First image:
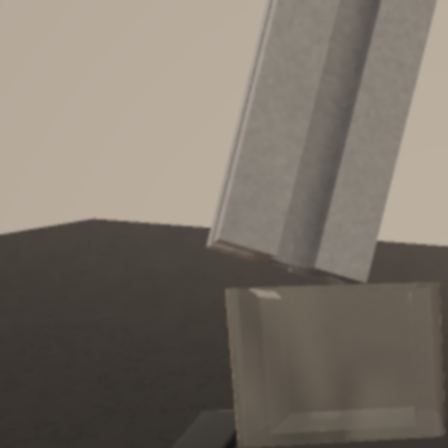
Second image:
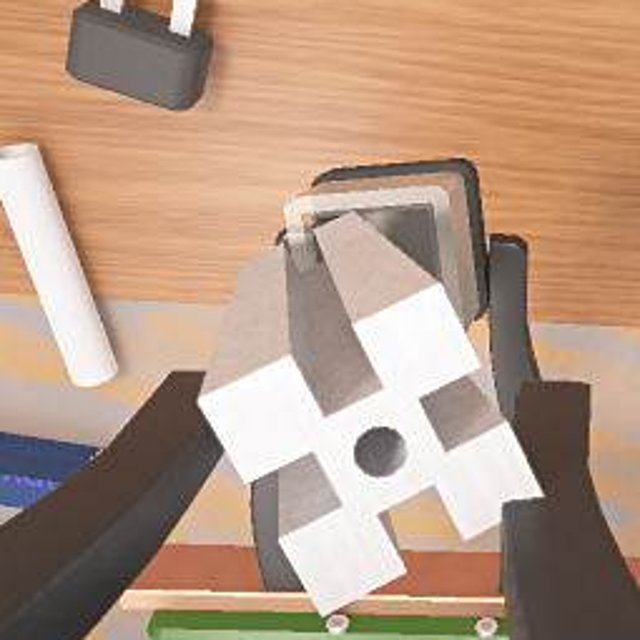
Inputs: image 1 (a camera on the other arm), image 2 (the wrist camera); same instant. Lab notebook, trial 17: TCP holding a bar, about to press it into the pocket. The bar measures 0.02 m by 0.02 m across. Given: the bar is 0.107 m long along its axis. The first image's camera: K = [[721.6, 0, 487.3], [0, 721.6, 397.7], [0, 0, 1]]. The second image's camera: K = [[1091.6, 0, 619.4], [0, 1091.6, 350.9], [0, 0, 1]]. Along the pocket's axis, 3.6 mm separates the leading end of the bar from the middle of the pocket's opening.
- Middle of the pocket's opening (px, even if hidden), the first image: [341, 287]
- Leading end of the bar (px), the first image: [282, 264]
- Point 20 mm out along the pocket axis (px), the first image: [332, 150]
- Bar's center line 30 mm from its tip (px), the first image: [332, 64]
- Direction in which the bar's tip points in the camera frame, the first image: [-0.25, 0.97, 0.02]
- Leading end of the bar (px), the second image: [325, 289]
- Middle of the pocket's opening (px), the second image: [376, 272]
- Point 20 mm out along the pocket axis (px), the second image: [349, 298]
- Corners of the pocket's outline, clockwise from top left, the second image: [308, 219], [427, 209], [441, 324], [326, 333]
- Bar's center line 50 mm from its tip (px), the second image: [341, 336]
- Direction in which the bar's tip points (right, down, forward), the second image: [-0.29, -0.17, 0.94]
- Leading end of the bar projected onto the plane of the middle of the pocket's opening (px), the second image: [331, 284]
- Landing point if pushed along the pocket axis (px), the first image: [284, 289]
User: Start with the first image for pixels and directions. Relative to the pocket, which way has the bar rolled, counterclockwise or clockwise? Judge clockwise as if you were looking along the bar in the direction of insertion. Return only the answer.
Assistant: Counterclockwise
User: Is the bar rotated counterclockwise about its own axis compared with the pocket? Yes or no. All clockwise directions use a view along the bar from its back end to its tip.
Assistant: Yes
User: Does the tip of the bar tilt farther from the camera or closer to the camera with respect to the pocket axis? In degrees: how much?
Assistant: Closer, 2°
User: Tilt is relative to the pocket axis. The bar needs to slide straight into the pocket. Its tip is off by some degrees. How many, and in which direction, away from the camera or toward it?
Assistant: 2 degrees, toward the camera.
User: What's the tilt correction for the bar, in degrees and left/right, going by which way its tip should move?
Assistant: 17° right
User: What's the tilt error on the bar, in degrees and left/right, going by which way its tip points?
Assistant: 17° left
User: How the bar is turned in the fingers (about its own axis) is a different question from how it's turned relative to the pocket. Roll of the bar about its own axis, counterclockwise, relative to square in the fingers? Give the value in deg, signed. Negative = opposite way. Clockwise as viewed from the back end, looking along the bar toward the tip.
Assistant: 26
